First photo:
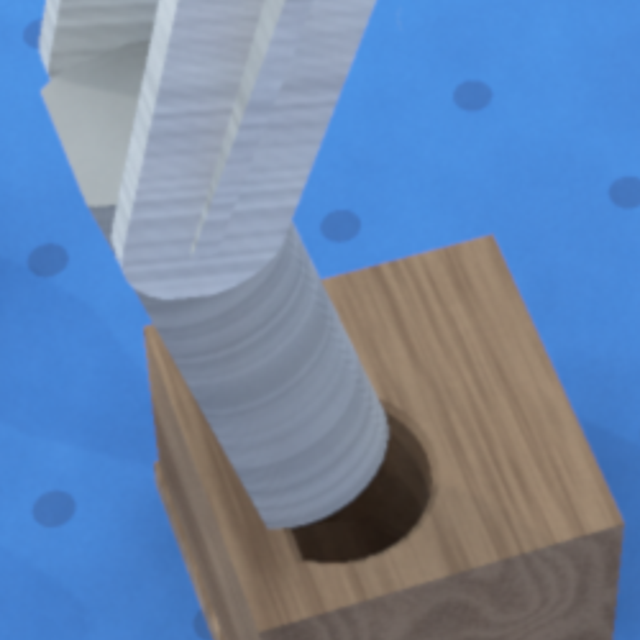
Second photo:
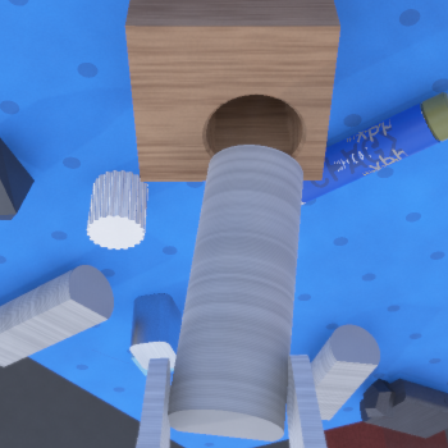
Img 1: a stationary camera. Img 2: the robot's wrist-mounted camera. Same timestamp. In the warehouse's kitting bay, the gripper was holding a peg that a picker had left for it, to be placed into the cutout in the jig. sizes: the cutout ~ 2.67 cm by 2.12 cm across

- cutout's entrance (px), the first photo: [333, 476]
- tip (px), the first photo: [294, 448]
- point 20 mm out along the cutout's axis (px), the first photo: [330, 392]
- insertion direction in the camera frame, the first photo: [-0.12, 0.56, 0.82]
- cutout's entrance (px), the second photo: [254, 136]
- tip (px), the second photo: [255, 172]
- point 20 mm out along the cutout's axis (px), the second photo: [258, 186]
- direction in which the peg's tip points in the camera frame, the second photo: [0.10, -0.80, 0.59]
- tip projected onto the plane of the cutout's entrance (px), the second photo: [254, 150]
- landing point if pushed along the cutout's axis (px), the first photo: [296, 487]
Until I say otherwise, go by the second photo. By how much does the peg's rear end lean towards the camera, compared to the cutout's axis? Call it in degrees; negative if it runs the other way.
-13.5
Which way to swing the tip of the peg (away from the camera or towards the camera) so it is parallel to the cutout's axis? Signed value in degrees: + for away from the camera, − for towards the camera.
13.5
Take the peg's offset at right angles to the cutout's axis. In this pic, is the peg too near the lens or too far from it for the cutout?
Too far
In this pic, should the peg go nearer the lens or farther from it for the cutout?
Nearer
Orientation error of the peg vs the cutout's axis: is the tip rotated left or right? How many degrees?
right, 9.1°
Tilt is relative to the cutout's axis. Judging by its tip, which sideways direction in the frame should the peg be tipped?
Left
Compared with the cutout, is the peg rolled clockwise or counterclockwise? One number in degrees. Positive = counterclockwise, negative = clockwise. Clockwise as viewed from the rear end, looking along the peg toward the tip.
0.9
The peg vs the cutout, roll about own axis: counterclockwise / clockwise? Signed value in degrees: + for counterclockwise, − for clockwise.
0.9
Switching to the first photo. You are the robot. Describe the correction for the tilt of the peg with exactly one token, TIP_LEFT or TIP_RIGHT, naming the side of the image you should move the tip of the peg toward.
TIP_LEFT
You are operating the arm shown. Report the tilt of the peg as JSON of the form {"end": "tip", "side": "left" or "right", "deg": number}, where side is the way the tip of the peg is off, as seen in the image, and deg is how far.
{"end": "tip", "side": "right", "deg": 15.8}
